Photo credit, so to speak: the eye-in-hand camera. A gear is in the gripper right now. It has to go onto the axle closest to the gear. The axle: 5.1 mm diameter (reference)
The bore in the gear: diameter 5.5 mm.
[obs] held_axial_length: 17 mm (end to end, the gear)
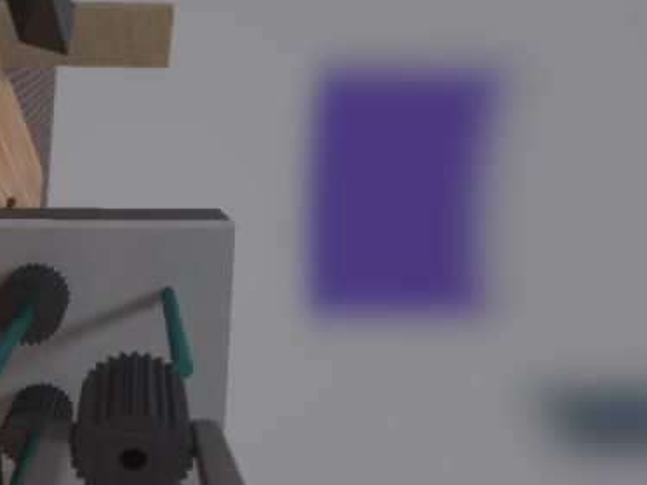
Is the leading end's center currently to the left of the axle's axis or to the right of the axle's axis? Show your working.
Leading end at (133, 393), axle at (183, 369)
Gap along the axis ≈ 9.0 mm
Pushed straight on, it lands at (133, 372)
Its miss has a component of 49.5 px left
Scale that way ≈ 4.15 px/mm
Offset = 49.5 / 4.15 = 11.9 mm
Answer: left
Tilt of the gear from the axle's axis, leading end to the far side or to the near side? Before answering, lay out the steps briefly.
If it were straight, the gear would be seen about 33° from end-on
It's seen about 43° from end-on
Its rear end leans 43 - 33 = 10° to the far side, so its leading end points to the near side
Answer: near side
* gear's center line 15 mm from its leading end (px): (132, 450)
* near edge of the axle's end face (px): (182, 359)
